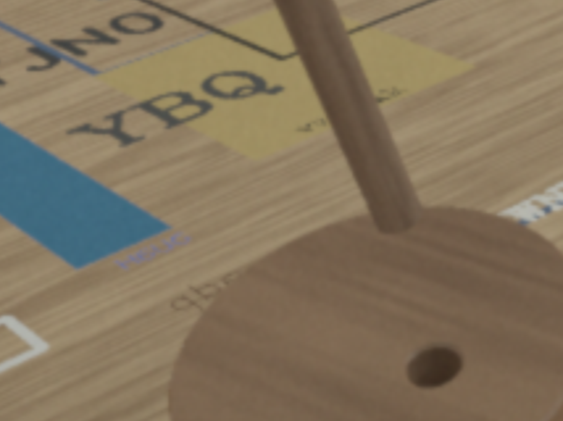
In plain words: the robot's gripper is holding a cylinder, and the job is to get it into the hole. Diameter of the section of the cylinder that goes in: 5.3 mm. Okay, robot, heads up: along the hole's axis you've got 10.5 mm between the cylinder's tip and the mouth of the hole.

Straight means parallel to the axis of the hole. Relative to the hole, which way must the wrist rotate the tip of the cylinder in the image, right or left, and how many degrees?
Left, 5 degrees
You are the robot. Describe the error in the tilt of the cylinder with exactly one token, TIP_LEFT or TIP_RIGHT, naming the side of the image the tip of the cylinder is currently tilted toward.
TIP_RIGHT
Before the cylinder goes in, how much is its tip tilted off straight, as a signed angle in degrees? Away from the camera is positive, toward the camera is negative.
-2°
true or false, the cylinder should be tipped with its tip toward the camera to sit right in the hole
false
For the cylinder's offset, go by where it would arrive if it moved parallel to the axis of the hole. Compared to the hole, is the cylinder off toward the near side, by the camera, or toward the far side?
Toward the far side, 12 mm.
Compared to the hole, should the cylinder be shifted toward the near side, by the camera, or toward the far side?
Toward the near side, 12 mm.
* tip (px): (399, 217)
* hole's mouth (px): (432, 364)
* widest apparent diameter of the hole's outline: 57 px
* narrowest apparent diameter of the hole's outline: 39 px
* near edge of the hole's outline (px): (438, 383)
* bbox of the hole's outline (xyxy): [405, 344, 460, 385]
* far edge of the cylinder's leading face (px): (395, 204)
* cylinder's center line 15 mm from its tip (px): (350, 105)
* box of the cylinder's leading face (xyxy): [376, 201, 423, 234]
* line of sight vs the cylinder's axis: 55°
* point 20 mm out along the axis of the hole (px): (386, 219)
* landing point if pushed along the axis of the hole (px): (422, 290)
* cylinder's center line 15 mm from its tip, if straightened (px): (364, 103)
